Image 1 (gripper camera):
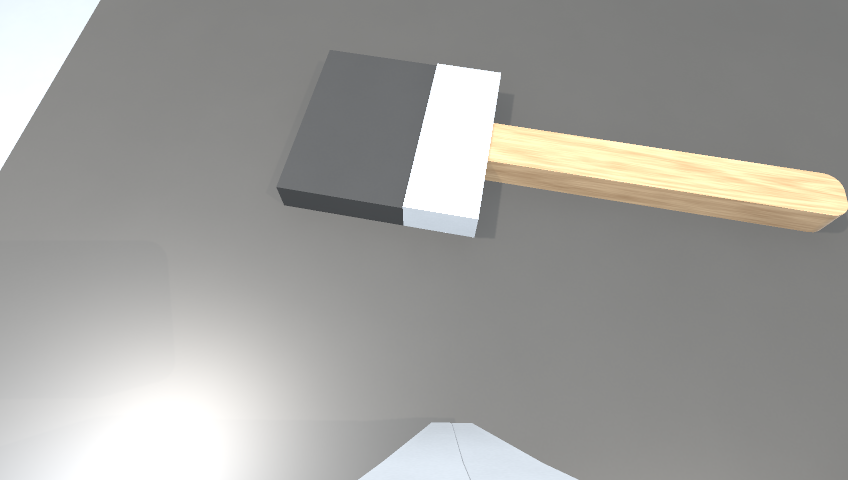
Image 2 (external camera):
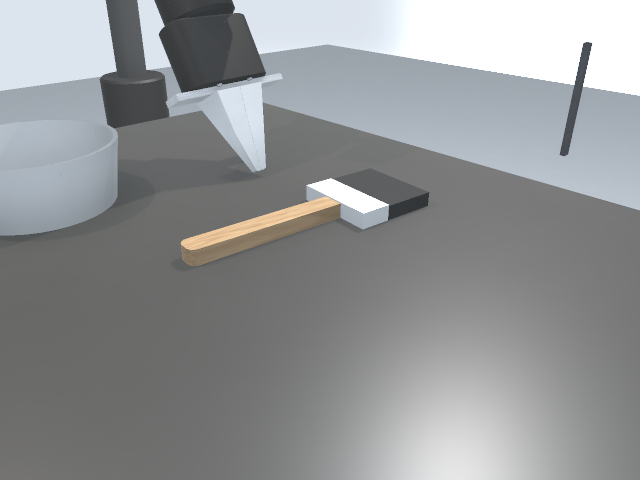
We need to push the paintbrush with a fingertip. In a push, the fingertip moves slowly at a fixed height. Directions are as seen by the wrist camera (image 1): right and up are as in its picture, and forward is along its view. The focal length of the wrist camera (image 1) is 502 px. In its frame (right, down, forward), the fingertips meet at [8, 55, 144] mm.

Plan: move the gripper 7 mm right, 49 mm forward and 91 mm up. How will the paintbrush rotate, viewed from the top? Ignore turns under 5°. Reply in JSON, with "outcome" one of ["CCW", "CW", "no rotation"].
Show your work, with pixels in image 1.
The push goes from [451, 432] to [463, 145].
In image 1, it goes mostly up.
The center of mass is at [485, 150].
The push's line passes left of the center of mass.
Pushing up, left of the center of mass, turns it clockwise.
Answer: {"outcome": "CW"}
